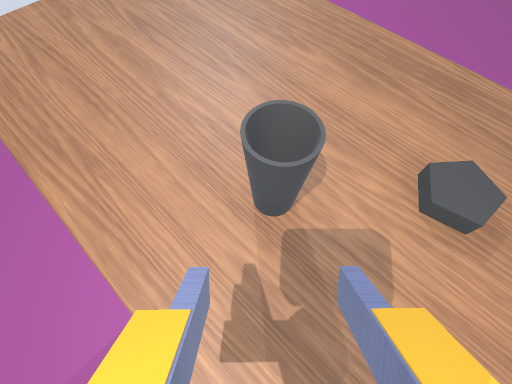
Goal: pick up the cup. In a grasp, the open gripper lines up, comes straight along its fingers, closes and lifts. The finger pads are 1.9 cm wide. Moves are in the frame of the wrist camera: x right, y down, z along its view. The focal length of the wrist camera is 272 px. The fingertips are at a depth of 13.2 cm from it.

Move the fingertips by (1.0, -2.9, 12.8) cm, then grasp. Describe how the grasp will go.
It slips out as the fingers close.
